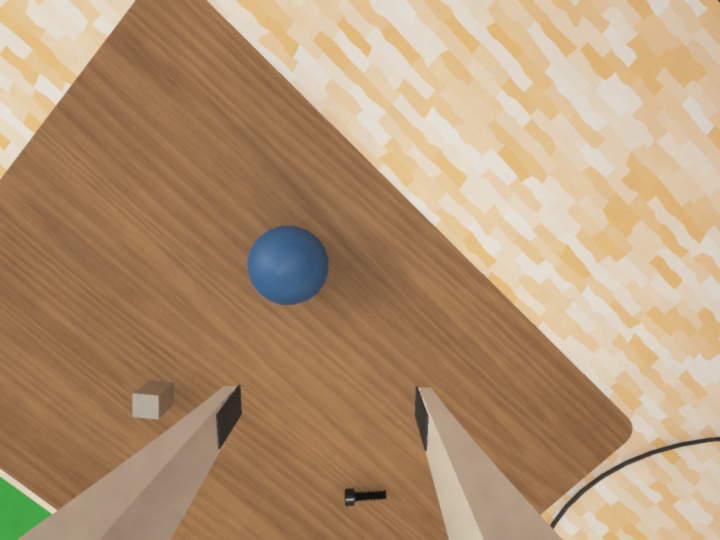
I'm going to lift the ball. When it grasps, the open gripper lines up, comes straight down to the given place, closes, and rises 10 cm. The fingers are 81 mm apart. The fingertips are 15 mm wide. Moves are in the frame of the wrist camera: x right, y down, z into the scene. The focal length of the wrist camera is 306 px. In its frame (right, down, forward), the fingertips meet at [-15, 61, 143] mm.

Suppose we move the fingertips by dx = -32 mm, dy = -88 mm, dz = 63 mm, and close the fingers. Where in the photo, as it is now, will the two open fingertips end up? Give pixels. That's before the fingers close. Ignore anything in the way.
[229, 228] and [349, 230]

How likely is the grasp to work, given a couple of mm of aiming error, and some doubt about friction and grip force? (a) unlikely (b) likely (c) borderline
a
